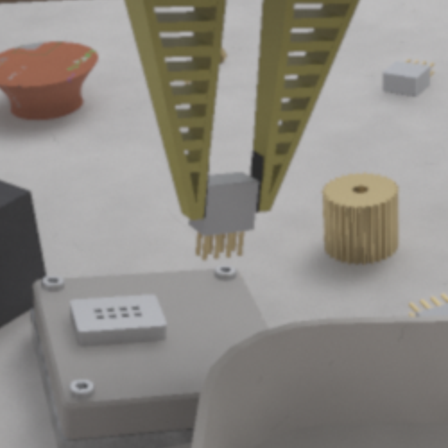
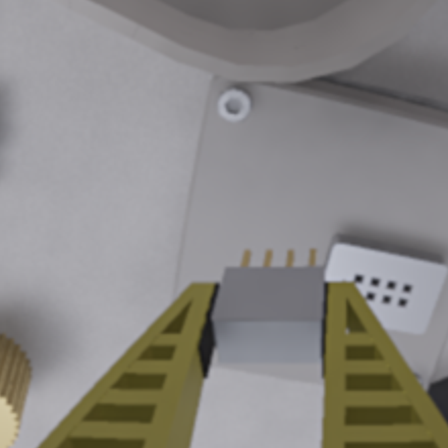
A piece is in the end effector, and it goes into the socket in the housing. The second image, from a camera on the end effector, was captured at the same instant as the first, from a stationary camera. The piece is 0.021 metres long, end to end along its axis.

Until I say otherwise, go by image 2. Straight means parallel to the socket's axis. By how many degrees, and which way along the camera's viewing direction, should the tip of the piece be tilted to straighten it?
4.2° away from the camera

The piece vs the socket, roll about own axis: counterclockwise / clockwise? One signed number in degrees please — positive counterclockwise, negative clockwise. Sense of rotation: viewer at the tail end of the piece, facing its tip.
15.5

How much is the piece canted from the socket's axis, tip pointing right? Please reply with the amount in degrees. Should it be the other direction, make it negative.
4.6

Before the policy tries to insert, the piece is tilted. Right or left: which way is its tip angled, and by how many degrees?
Right, 4.6 degrees

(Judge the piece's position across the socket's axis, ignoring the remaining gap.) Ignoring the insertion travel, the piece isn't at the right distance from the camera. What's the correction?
Move it farther from the camera.

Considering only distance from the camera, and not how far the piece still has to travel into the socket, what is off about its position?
It is too close to the camera
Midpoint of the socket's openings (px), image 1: (117, 312)
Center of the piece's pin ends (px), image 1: (218, 255)
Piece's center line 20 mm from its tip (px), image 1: (225, 181)
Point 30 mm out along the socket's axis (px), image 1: (118, 213)
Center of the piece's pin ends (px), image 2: (281, 261)
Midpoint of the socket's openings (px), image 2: (381, 291)
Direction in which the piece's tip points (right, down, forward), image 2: [-0.02, -0.59, 0.81]
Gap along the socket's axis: 24 mm
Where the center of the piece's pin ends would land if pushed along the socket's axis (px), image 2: (283, 203)
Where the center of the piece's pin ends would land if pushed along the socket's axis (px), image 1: (214, 333)

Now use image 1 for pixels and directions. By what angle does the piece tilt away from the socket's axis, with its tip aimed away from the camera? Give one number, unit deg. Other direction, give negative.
-6.0
